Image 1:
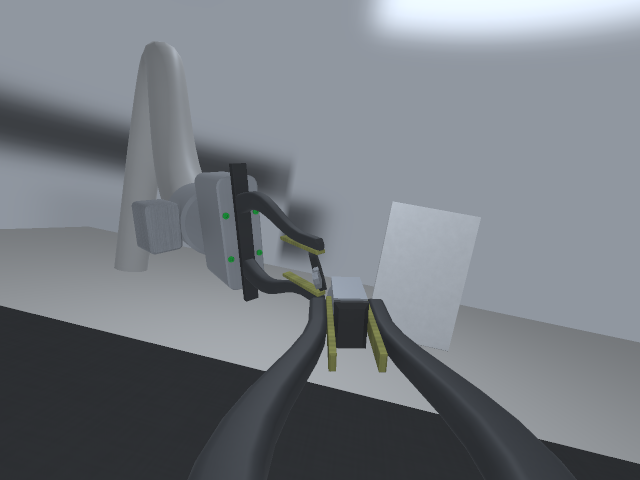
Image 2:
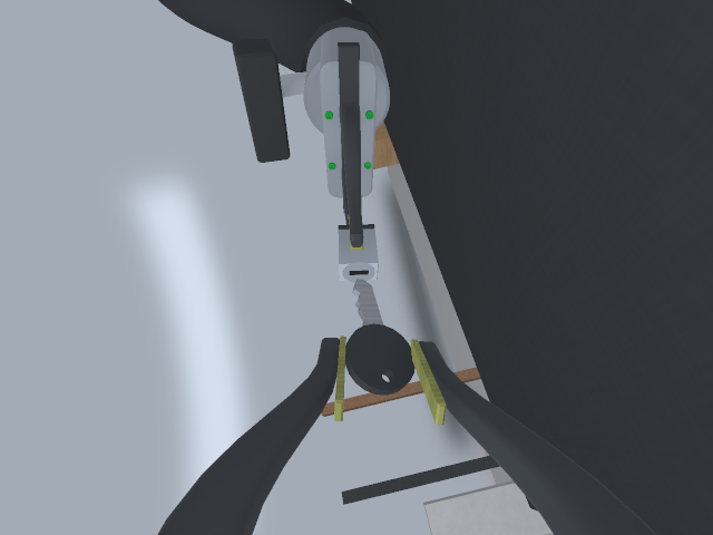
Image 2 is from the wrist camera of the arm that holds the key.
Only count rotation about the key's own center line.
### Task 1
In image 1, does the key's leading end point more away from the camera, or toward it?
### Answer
toward

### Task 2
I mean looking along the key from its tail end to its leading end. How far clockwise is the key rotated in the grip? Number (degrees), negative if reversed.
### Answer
16

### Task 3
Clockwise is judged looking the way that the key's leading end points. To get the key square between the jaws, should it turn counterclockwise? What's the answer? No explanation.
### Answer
yes

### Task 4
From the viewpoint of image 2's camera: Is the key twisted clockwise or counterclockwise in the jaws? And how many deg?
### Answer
clockwise, 16 deg
